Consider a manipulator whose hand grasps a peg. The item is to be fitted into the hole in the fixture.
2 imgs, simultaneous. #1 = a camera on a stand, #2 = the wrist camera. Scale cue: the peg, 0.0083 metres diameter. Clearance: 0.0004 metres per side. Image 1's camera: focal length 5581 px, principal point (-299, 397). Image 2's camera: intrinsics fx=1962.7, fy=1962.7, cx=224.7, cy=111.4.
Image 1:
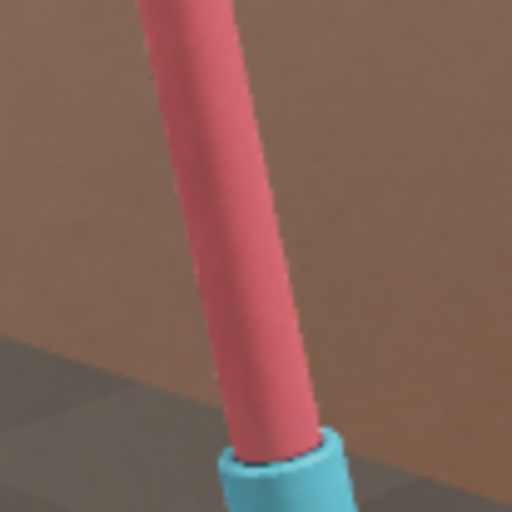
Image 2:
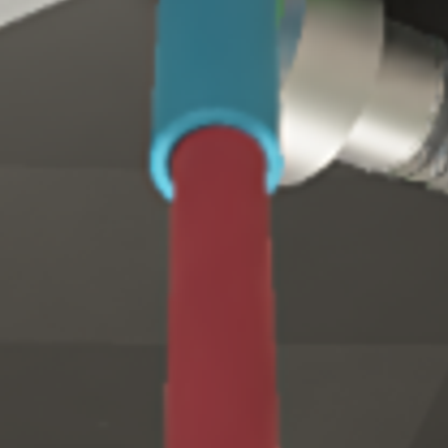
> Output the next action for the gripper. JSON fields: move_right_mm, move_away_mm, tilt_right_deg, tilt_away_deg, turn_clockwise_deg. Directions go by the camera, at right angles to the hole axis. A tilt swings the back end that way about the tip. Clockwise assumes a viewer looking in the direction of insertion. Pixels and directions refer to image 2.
{"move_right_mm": -0.3, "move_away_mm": 0.2, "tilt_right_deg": 0, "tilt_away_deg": 0, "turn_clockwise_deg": 0}

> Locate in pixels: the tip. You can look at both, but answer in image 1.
(277, 445)

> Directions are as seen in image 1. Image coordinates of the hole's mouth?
(278, 447)

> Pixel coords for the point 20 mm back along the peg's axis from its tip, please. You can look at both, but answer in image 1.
(235, 245)

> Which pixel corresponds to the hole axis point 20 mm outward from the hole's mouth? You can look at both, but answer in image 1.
(235, 248)

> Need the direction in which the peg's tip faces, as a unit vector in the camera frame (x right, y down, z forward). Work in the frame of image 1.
[0.23, 0.93, 0.30]

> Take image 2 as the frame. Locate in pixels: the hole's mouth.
(216, 165)

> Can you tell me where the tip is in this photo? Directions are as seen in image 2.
(219, 165)

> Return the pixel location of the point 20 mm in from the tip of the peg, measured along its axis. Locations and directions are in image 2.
(221, 318)

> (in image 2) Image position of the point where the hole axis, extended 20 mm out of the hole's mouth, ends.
(216, 317)

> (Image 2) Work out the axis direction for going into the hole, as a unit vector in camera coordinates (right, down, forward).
[0.00, -0.58, 0.81]

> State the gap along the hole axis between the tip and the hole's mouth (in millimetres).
0.2 mm

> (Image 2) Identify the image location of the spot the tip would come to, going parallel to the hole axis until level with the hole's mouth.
(219, 164)

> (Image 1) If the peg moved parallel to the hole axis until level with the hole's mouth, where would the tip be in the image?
(277, 446)
